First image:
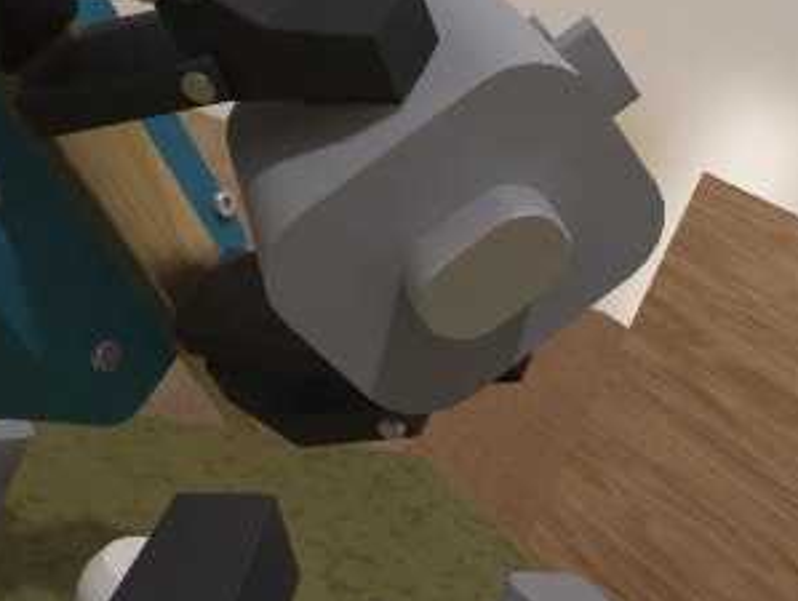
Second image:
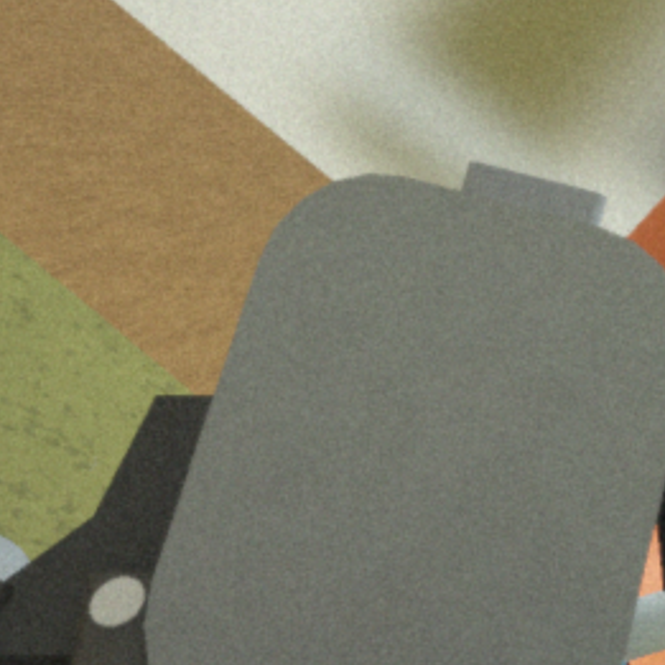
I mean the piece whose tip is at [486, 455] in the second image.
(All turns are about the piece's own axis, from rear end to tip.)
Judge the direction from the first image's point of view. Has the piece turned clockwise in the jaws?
No
